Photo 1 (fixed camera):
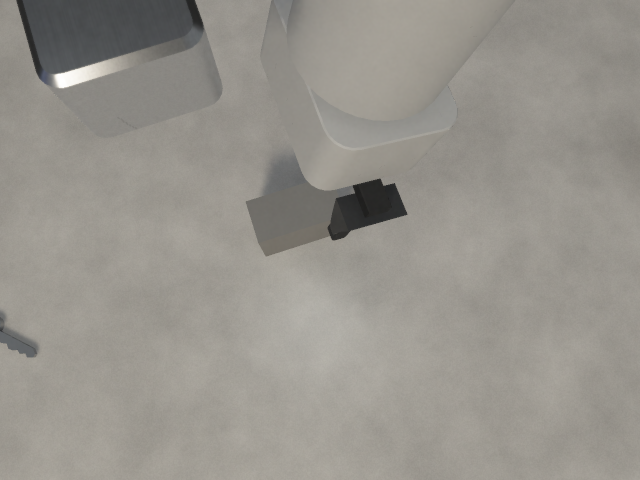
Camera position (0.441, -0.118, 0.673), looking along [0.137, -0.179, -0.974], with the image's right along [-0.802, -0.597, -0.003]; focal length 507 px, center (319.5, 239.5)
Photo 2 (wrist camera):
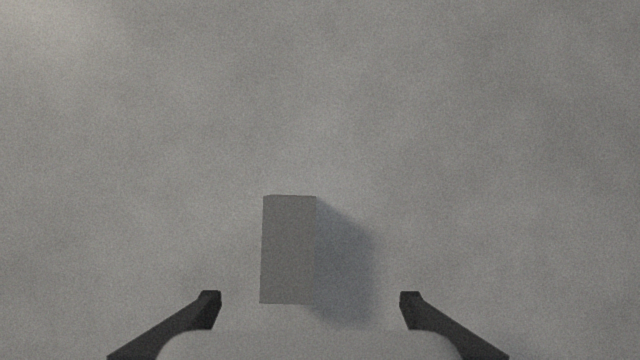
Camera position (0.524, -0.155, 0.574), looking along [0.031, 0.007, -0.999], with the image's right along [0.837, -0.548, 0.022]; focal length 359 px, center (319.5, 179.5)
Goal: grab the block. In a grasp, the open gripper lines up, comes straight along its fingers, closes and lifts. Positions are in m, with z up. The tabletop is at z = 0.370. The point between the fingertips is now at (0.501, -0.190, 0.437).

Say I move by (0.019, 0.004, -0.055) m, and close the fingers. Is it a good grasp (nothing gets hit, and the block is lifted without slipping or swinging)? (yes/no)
no

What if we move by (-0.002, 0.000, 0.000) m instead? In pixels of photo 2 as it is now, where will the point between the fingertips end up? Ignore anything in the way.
(305, 302)

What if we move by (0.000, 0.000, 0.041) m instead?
(311, 346)

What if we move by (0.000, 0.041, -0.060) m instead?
(269, 201)

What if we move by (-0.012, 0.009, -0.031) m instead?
(278, 276)
